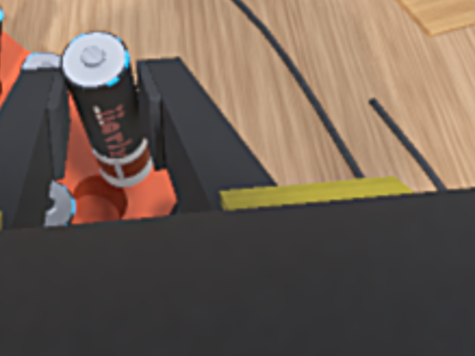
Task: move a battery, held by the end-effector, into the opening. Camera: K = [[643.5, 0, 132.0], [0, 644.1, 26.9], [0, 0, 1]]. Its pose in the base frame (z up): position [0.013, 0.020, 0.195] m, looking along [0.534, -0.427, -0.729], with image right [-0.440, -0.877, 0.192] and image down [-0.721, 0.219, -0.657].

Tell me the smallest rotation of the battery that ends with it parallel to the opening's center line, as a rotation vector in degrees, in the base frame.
[19, -3, 0]
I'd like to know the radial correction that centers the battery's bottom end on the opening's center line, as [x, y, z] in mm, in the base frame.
[4.0, 0.8, 0.0]
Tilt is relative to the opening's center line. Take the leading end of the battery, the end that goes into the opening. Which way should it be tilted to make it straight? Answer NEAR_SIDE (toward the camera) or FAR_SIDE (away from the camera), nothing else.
NEAR_SIDE
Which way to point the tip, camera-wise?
Toward the camera.
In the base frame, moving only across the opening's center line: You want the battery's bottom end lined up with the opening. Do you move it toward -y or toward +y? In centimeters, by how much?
0.08 cm +y
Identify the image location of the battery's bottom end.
(126, 161)
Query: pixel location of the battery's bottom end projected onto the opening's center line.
(116, 150)
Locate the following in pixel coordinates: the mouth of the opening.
(100, 200)
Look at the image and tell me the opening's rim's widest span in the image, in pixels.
57
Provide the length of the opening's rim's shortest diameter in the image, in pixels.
51
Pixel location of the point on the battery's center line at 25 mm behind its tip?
(112, 117)
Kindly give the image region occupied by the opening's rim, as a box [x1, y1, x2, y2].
[72, 175, 127, 227]
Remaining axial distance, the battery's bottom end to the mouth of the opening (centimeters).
2.92 cm
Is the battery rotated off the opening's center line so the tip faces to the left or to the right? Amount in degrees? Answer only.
16° right
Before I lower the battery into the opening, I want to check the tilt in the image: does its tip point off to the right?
Yes
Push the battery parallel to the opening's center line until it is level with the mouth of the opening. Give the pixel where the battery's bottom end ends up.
(108, 211)
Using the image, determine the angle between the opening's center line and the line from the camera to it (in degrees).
28
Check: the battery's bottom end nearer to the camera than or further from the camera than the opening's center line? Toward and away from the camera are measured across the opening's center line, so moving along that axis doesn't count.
Nearer
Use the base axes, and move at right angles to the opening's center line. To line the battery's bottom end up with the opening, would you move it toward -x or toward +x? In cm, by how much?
0.40 cm +x
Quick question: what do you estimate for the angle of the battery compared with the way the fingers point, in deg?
45
